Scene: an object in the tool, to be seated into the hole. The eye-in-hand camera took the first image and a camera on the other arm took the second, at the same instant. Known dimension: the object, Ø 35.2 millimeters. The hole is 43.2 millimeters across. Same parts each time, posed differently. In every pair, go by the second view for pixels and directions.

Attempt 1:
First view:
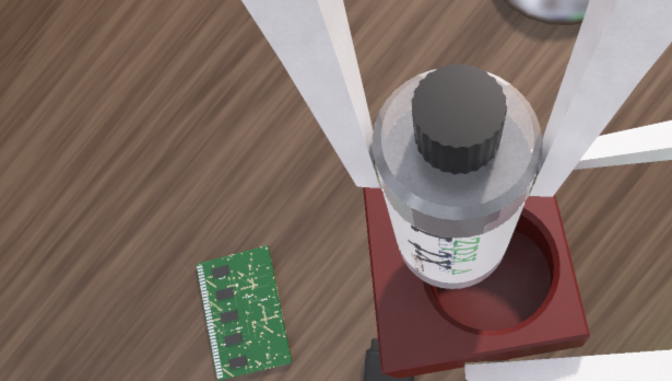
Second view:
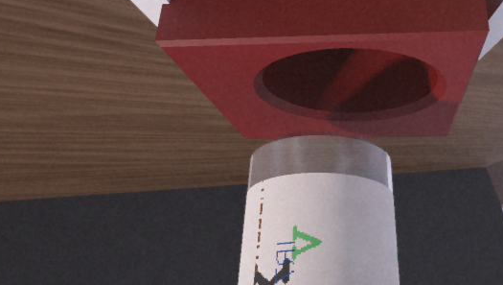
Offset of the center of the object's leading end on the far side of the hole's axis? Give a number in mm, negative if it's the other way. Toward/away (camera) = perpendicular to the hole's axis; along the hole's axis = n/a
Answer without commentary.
11

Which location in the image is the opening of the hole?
(349, 91)

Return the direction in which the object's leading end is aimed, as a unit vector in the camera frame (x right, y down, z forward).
[0.00, -0.83, 0.55]

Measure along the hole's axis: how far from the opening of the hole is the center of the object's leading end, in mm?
14 mm

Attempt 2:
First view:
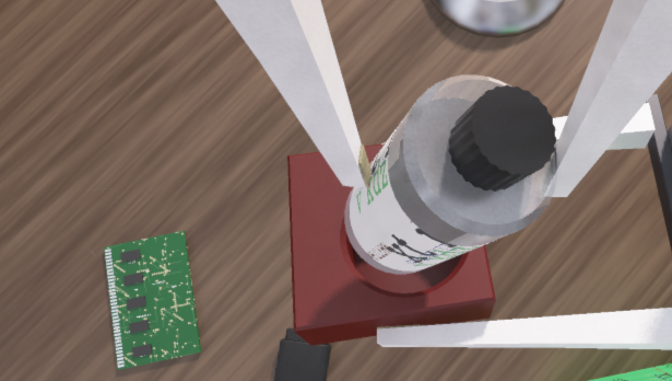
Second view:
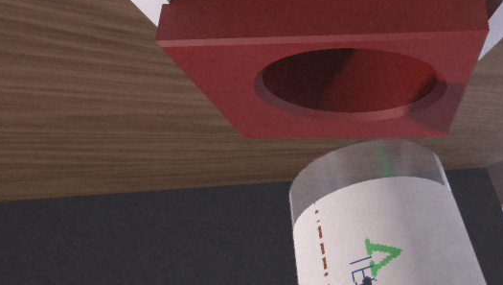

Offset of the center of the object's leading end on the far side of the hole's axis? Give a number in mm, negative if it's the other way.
2

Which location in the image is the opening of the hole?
(349, 91)

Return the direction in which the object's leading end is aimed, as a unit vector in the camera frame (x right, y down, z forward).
[-0.16, -0.70, 0.70]

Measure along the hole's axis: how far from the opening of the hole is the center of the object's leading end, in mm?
21 mm

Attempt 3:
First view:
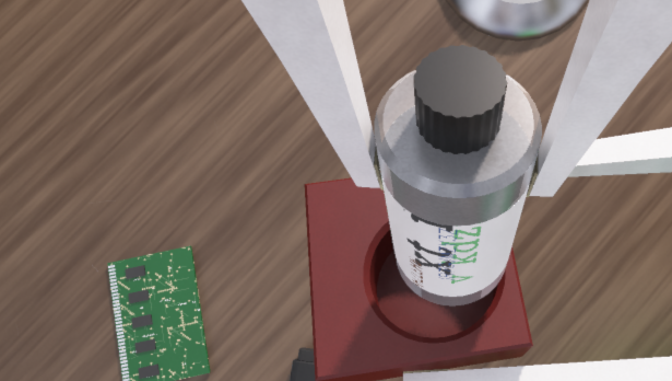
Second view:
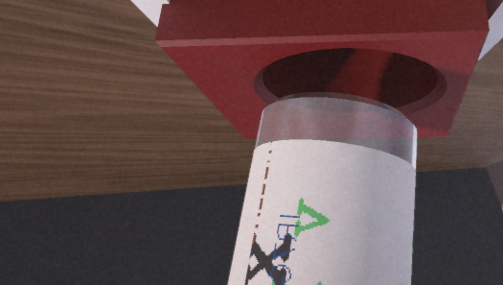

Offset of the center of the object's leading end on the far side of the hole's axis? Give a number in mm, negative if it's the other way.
-6

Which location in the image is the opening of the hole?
(349, 91)

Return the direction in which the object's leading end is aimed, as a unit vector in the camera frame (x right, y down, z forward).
[0.12, -0.89, 0.45]

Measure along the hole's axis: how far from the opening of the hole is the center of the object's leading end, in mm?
9 mm
